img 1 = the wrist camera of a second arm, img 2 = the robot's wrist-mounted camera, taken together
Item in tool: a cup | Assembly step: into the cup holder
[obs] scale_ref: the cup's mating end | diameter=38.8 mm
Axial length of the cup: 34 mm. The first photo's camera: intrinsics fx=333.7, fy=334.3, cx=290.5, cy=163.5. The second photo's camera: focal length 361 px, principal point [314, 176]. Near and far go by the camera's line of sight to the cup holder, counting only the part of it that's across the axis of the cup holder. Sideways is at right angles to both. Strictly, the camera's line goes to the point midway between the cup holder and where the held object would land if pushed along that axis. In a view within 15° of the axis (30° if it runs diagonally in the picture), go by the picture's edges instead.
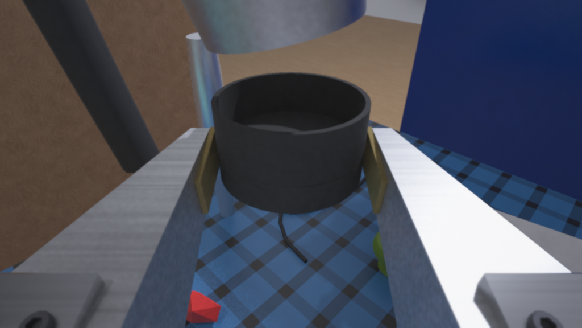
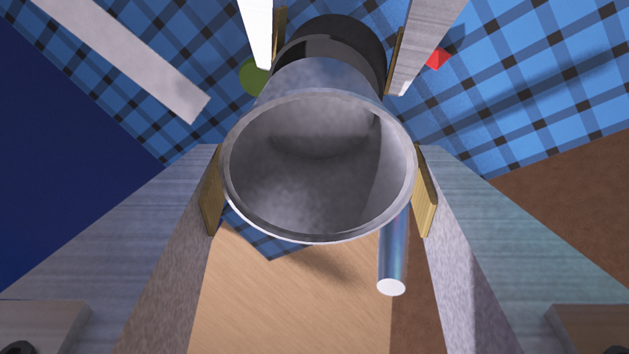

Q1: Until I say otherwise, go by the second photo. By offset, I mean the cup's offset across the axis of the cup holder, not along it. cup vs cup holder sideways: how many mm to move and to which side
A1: 1.0 mm, left

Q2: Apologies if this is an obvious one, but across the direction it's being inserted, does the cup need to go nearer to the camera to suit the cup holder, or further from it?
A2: further

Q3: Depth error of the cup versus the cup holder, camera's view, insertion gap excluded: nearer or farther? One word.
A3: nearer

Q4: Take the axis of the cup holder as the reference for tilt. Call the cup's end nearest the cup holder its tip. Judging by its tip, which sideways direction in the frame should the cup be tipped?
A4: Right

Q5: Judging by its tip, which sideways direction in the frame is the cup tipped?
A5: Left
